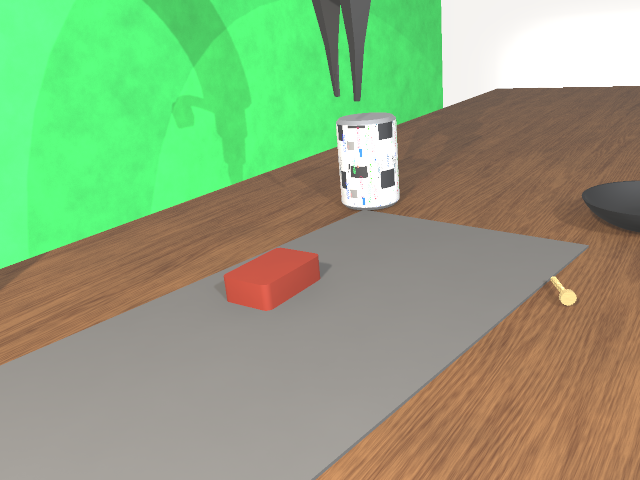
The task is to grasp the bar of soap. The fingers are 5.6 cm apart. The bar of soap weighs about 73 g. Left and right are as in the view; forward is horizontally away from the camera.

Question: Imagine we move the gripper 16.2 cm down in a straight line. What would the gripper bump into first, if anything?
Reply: The table
